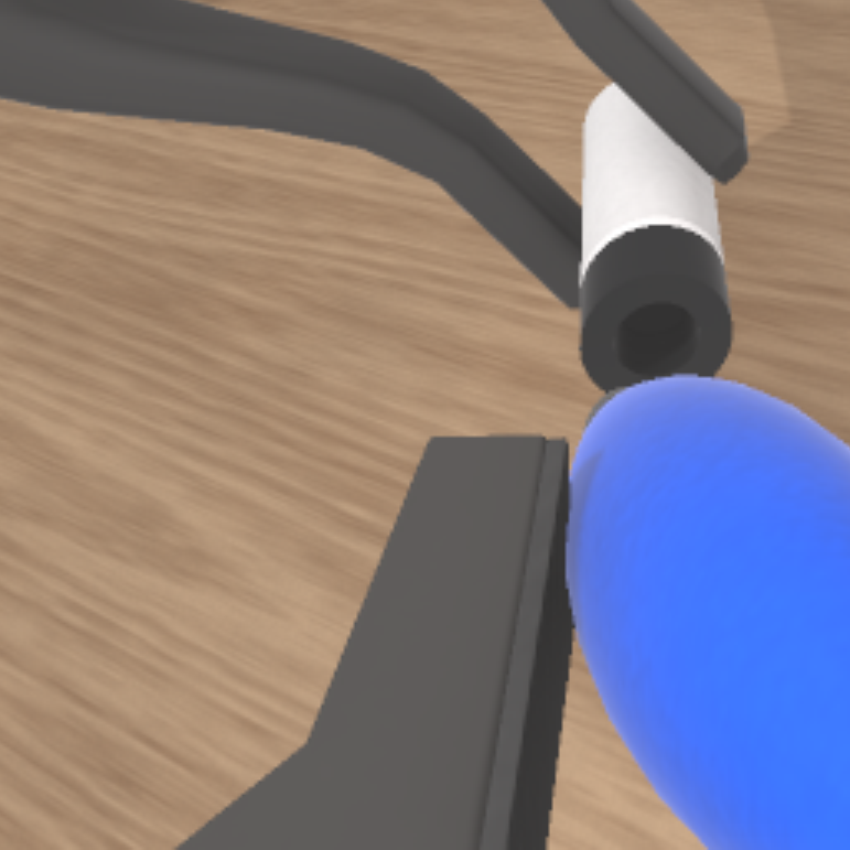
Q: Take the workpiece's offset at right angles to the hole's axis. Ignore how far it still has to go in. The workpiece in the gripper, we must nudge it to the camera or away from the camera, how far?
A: To the camera, 1.8 mm.
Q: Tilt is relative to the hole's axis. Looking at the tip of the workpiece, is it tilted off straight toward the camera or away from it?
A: Away
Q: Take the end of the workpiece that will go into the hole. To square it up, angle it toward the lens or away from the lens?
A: Toward the lens
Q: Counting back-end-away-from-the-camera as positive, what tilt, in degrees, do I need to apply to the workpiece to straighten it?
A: 29 degrees
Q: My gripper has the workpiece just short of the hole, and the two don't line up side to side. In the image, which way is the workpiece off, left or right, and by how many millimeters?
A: Left, 2.7 mm
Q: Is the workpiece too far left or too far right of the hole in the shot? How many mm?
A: Left, 2.7 mm
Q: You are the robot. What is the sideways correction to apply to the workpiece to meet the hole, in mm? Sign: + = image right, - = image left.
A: +2.7 mm
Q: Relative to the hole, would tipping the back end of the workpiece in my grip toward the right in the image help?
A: No
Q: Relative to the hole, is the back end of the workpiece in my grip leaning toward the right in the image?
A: Yes
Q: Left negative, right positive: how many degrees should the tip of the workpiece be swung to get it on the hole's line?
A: 10°
